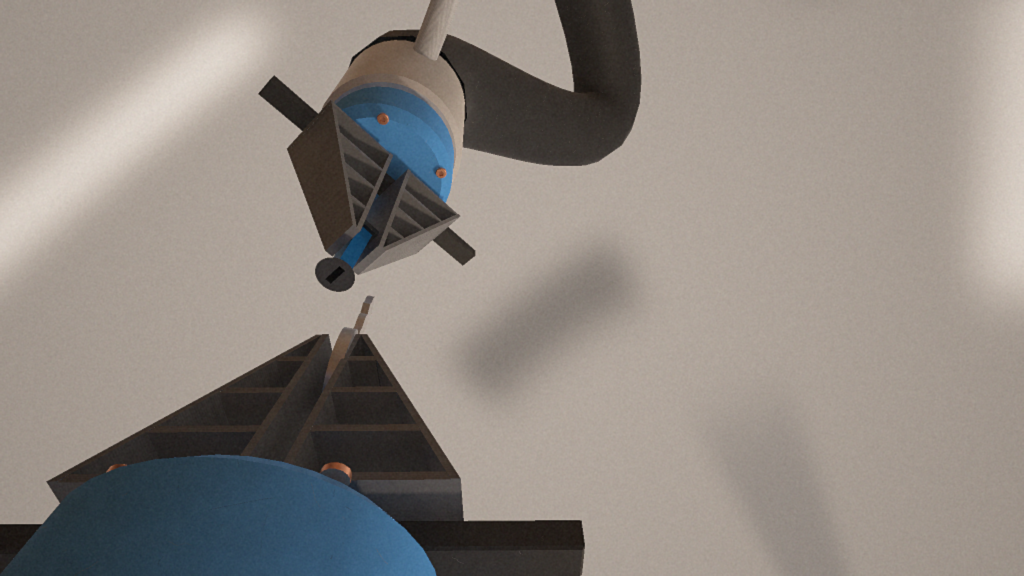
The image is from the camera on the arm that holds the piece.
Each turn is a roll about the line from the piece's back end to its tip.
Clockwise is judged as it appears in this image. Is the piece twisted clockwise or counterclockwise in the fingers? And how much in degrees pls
clockwise, 15°
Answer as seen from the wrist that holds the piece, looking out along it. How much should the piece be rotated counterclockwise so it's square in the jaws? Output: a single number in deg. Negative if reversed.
15
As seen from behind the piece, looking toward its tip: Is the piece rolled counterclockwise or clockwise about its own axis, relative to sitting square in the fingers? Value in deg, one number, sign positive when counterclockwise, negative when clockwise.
-15
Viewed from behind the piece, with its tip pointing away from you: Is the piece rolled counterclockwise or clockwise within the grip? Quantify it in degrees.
clockwise, 15°
